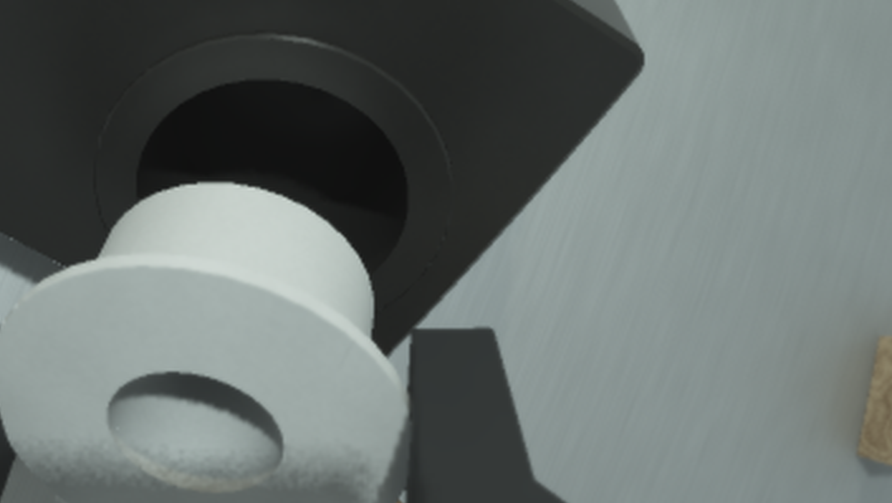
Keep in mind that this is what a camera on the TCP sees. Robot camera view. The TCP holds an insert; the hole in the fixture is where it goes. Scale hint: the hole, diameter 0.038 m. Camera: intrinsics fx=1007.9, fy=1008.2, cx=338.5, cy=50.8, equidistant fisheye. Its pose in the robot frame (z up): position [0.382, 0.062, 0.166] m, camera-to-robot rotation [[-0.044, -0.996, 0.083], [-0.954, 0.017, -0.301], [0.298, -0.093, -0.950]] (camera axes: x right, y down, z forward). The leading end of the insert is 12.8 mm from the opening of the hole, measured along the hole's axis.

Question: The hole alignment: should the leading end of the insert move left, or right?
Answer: Right
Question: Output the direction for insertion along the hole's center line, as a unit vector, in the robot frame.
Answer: [0.52, -0.30, -0.80]
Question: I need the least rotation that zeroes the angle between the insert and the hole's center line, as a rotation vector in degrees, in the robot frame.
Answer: [4, 1, 2]
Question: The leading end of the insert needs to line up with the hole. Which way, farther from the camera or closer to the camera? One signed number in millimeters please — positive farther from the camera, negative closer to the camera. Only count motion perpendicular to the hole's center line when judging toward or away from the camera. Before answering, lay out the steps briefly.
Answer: Leading end at [234, 298], hole at [271, 200]
Gap along the axis ≈ 12.8 mm
Pushed straight in, it lands at [244, 240]
Its miss has a component of 44.0 px farther from the camera
Scale that way ≈ 5.71 px/mm
Offset = 44.0 / 5.71 = 7.7 mm
So: -7.7
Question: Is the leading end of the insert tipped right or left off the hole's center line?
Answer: Right
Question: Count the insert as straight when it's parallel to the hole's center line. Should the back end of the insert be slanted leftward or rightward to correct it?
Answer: It should be slanted rightward.
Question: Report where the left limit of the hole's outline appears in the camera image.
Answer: [136, 177]
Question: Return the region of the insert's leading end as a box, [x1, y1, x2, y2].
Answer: [100, 182, 373, 395]
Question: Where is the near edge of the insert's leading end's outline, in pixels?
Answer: [251, 187]
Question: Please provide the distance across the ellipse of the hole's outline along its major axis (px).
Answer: 273 px
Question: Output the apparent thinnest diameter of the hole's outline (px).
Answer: 223 px
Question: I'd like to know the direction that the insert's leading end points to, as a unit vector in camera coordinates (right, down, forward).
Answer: [0.10, -0.44, 0.89]
